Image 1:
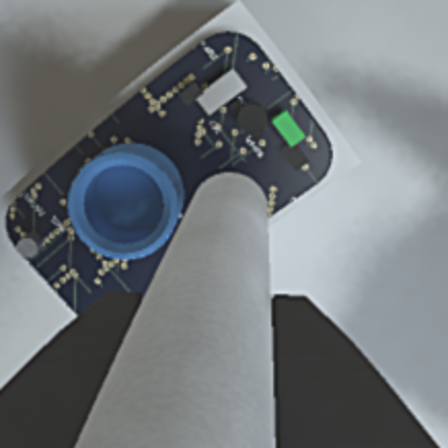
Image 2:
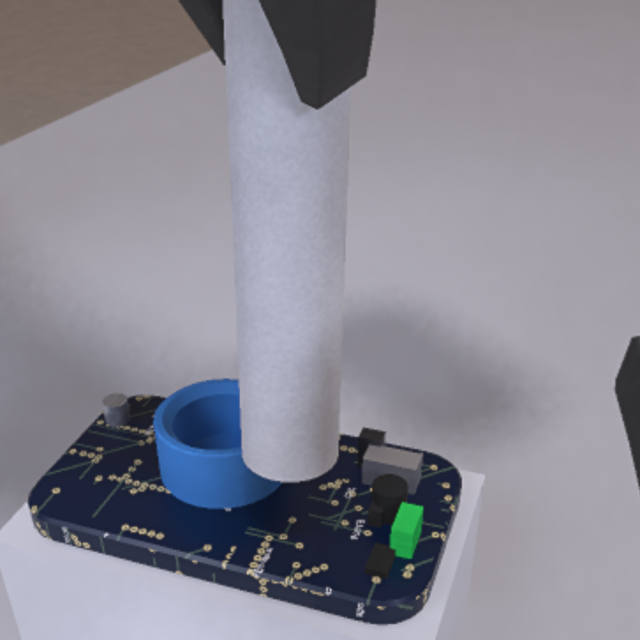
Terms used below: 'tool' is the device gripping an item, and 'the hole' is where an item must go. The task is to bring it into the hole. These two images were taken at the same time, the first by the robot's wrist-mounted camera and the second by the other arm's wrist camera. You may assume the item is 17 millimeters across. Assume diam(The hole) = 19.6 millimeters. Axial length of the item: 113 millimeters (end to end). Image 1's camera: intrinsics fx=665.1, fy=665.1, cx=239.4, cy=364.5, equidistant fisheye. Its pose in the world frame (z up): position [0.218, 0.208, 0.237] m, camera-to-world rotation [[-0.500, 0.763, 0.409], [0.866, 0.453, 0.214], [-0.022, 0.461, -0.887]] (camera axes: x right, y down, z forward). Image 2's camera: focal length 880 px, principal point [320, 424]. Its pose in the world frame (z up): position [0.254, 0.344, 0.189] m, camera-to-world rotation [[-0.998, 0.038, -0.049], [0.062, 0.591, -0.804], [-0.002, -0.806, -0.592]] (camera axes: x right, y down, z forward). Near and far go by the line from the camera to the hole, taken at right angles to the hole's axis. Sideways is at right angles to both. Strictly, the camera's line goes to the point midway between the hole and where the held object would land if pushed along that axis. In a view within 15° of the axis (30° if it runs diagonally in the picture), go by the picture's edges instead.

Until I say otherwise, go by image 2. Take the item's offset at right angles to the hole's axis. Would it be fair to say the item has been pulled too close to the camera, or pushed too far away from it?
pulled
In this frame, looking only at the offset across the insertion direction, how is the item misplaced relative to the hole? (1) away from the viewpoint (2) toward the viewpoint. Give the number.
2
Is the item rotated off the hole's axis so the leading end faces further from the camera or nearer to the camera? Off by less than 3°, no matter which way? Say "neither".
neither
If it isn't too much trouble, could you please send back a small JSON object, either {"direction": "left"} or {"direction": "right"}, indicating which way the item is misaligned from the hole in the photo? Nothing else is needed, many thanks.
{"direction": "right"}
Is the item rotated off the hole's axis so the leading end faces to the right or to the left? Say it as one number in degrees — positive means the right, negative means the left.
-1
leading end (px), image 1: [229, 210]
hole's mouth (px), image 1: [121, 206]
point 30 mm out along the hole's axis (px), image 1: [93, 244]
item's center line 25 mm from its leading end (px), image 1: [223, 239]
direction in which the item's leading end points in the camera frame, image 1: [0.03, -0.44, 0.90]
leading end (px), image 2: [290, 451]
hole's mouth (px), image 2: [220, 414]
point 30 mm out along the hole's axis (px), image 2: [209, 278]
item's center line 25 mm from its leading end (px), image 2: [289, 326]
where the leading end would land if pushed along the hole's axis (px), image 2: [291, 481]
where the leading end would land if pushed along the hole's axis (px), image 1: [230, 203]
